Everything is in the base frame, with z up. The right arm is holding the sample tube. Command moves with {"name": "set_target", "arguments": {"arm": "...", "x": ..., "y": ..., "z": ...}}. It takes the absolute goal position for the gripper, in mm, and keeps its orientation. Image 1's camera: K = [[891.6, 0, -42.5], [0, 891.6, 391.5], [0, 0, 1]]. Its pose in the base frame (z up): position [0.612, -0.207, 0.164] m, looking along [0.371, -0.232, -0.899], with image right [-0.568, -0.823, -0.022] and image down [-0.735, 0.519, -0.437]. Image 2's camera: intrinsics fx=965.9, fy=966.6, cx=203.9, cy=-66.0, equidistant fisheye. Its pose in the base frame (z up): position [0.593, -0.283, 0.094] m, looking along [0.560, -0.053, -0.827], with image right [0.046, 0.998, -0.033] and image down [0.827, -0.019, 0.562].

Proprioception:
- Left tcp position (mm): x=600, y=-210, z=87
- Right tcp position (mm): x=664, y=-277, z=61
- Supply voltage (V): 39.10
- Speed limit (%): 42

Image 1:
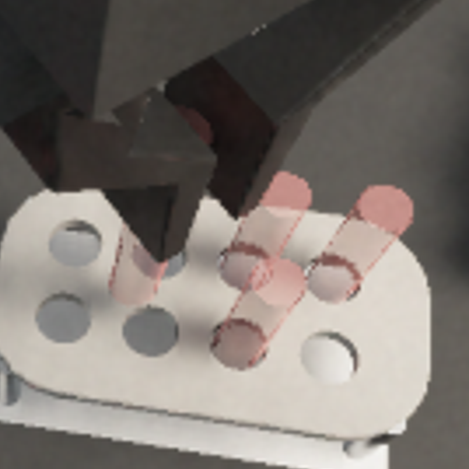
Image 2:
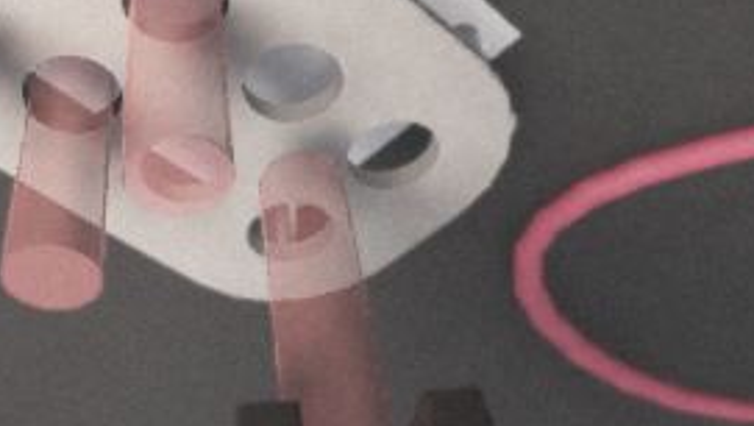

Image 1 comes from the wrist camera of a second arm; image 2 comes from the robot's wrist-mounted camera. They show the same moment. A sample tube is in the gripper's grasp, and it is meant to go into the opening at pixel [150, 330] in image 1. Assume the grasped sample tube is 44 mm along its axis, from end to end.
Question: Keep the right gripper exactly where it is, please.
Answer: {"name": "set_target", "arguments": {"arm": "right", "x": 664, "y": -277, "z": 61}}
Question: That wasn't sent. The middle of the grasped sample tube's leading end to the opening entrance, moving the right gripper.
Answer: {"name": "set_target", "arguments": {"arm": "right", "x": 658, "y": -278, "z": 54}}
